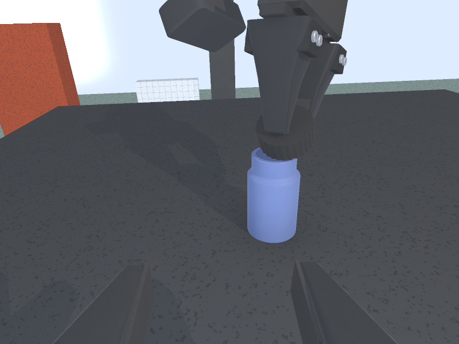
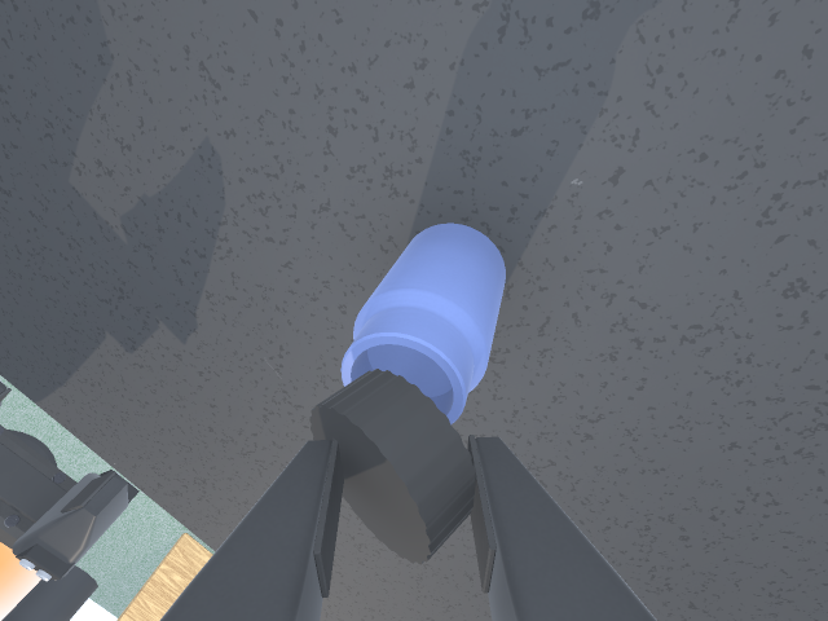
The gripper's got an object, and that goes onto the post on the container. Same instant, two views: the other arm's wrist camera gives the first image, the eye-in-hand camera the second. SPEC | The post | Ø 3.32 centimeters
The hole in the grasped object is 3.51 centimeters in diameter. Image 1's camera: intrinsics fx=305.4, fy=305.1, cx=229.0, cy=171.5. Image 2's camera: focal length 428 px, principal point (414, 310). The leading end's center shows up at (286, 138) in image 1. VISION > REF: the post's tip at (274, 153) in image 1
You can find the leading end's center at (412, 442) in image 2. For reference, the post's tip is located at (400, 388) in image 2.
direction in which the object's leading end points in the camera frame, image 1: [0.26, 0.59, 0.76]
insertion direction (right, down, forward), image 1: [0.03, 0.90, 0.44]
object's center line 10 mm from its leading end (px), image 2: (381, 468)
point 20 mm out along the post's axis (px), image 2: (373, 449)
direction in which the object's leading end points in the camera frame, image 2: [0.70, -0.42, 0.57]
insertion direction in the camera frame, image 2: [0.27, -0.51, 0.82]
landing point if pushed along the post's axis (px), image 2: (424, 411)
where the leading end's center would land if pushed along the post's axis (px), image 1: (285, 152)

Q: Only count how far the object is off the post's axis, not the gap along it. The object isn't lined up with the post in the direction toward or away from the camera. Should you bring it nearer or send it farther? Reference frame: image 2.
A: Nearer

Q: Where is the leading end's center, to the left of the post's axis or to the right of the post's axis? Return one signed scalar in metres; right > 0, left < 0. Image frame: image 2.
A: 0.008

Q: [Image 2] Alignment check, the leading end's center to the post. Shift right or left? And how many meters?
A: 0.008 m left

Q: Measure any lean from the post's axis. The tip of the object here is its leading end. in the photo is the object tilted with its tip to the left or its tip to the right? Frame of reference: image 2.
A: right

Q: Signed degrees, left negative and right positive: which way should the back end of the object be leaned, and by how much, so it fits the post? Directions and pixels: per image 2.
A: +27°

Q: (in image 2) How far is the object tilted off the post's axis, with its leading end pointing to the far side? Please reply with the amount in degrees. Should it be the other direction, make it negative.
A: -12

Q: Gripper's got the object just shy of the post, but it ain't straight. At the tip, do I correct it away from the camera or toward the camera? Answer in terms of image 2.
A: Away

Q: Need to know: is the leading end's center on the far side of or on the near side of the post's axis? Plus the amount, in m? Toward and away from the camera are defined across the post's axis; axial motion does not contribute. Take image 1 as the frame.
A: 0.003 m to the far side
